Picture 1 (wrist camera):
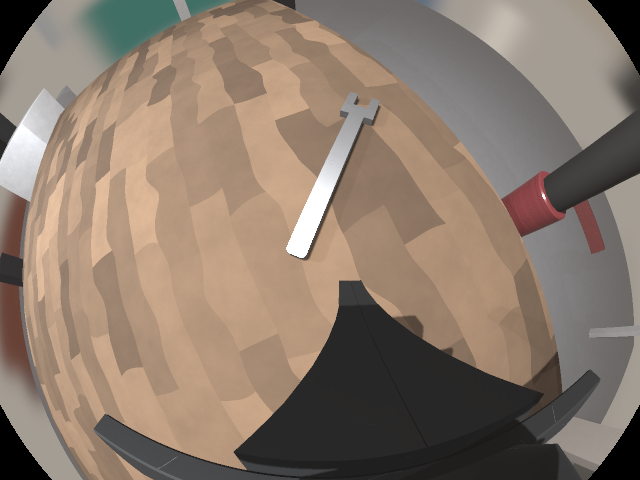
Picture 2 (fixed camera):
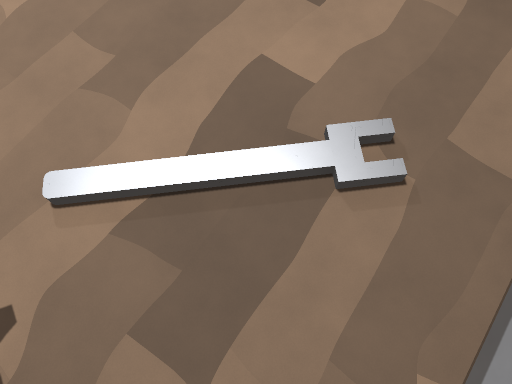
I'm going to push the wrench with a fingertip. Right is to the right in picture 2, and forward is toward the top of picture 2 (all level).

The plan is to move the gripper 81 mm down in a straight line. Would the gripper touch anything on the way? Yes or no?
No
